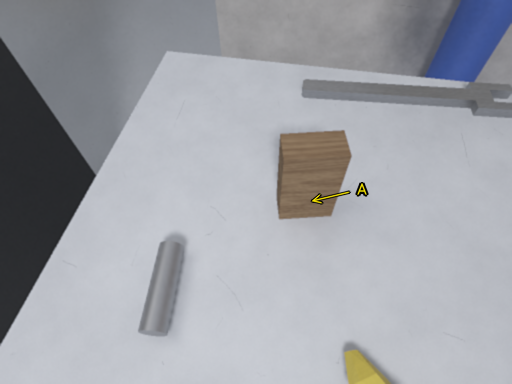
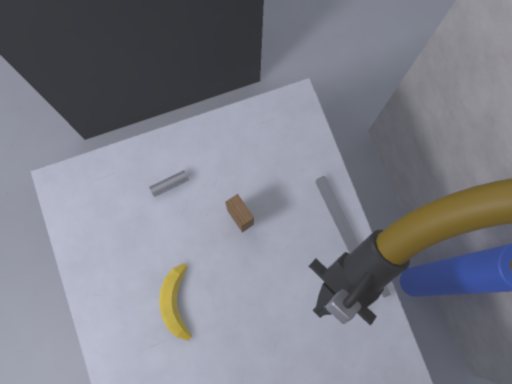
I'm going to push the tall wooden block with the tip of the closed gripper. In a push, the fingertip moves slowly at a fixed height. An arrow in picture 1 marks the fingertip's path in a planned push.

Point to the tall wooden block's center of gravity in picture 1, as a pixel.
[308, 179]
